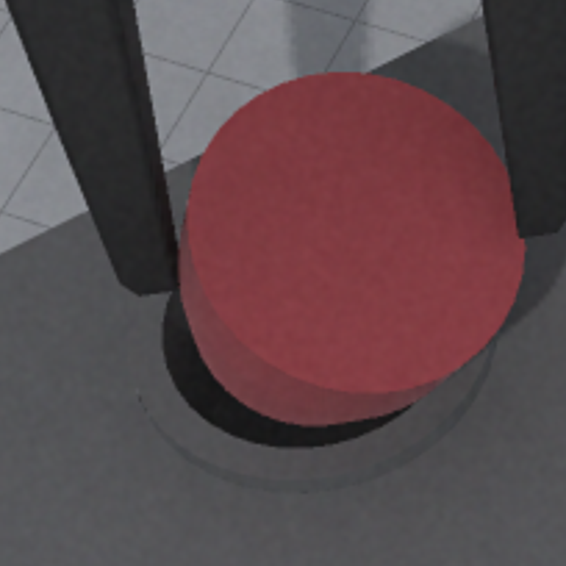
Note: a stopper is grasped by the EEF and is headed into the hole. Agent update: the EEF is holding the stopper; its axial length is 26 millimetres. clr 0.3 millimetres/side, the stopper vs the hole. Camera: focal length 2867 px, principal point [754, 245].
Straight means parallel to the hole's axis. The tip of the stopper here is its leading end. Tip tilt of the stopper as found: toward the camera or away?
As found, the tip is tilted 19° away from the camera.
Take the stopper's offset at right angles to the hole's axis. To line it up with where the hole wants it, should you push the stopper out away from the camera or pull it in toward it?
Push out
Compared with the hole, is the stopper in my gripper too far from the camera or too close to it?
It's too close to the camera.
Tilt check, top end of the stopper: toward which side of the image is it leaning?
Right
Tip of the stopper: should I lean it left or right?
Right.
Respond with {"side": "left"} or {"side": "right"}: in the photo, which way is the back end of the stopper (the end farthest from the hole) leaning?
{"side": "right"}
